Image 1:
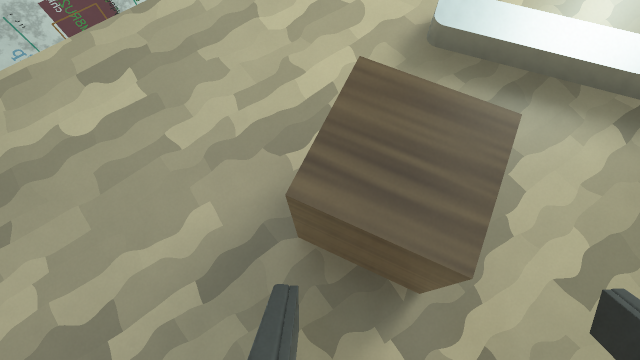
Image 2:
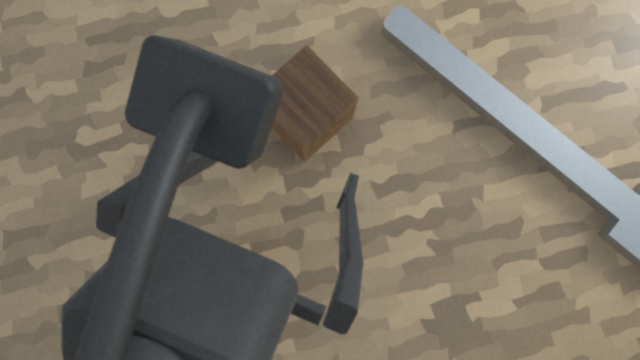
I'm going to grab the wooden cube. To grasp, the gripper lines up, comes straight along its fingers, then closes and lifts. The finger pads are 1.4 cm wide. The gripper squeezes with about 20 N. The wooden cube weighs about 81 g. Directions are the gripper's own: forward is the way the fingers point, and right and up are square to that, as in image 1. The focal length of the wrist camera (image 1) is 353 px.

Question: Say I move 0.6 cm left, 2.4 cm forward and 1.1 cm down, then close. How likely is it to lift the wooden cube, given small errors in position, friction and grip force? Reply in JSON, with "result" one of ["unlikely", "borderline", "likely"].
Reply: {"result": "unlikely"}
